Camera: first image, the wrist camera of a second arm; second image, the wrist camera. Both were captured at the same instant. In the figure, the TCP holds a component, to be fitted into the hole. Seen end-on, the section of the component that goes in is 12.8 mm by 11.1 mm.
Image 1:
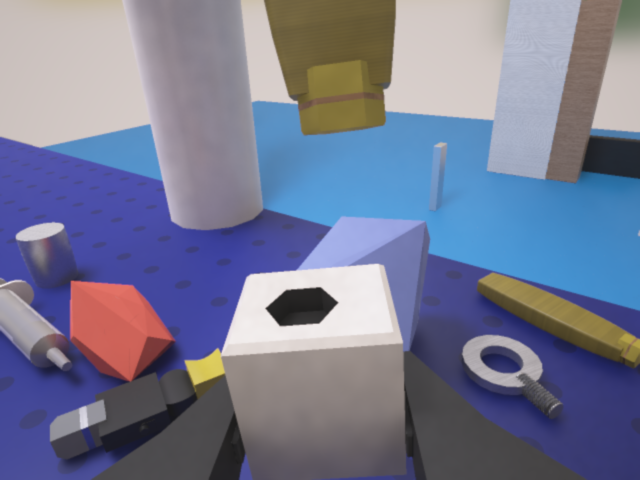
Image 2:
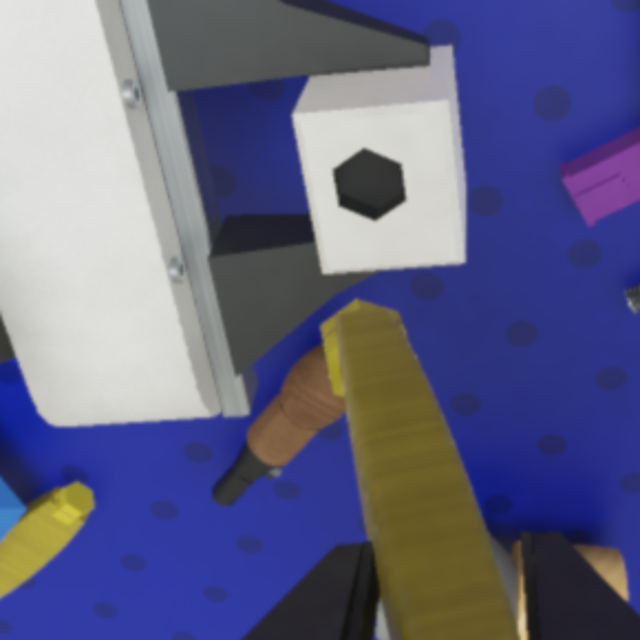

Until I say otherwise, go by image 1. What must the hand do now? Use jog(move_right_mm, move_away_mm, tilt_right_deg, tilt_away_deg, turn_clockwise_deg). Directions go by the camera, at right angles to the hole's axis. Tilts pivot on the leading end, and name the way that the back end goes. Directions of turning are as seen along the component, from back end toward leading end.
jog(-10.1, 0.4, 0, -14, -2)

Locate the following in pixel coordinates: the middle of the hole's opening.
(301, 305)

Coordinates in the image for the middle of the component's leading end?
(343, 130)

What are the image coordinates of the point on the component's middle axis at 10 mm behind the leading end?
(336, 60)

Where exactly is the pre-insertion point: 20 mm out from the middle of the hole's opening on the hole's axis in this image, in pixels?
(286, 202)

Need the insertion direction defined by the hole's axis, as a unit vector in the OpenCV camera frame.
[0.10, 0.90, 0.43]

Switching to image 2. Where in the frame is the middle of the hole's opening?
(369, 185)

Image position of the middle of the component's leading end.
(361, 335)

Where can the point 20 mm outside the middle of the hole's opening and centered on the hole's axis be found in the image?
(357, 240)

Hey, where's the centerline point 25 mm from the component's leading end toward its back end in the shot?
(391, 437)

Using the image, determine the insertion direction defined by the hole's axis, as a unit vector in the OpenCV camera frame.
[0.03, -0.52, 0.86]

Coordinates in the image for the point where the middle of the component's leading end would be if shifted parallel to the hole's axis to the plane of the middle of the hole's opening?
(379, 239)

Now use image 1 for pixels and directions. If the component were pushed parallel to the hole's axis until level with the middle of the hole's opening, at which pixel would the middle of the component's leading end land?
(357, 300)

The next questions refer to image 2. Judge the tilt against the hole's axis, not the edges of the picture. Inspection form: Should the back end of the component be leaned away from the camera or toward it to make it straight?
The back end should be leaned 6° away from the camera.

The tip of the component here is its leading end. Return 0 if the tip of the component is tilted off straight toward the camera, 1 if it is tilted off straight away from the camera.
1

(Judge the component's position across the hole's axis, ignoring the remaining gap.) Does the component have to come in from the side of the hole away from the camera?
Yes

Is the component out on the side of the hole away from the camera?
Yes
